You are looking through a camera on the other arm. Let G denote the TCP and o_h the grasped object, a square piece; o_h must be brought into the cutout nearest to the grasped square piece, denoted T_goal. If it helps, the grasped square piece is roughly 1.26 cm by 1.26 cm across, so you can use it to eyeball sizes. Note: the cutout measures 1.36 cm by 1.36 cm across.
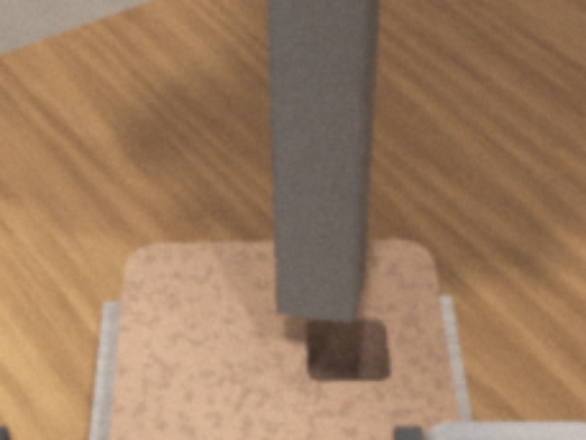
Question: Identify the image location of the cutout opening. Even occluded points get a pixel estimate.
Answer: [347, 349]

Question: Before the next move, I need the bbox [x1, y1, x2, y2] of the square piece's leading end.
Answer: [274, 262, 366, 323]

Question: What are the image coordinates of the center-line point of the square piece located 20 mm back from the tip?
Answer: [322, 184]

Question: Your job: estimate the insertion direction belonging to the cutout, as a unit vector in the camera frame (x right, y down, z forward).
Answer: [-0.02, 0.59, 0.80]

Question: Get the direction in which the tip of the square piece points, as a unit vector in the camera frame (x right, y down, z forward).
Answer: [0.00, 0.68, 0.74]

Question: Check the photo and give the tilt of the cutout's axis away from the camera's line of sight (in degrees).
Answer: 41

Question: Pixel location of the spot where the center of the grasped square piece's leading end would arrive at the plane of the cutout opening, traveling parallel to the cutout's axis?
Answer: [319, 339]

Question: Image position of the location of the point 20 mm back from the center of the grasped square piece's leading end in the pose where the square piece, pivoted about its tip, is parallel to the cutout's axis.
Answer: [326, 193]

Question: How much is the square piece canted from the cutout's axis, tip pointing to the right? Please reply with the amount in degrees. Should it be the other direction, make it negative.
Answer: 2

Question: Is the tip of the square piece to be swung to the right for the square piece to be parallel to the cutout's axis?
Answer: no

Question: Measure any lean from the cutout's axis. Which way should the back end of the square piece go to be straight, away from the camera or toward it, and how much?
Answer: Toward the camera, 6 degrees.

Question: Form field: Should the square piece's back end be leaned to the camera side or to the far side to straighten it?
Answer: The back end should be leaned 6° to the camera side.

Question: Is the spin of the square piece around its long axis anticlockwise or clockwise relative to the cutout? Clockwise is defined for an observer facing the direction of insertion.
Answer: clockwise

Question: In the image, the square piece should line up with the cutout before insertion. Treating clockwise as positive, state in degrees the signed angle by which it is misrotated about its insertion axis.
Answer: +13°
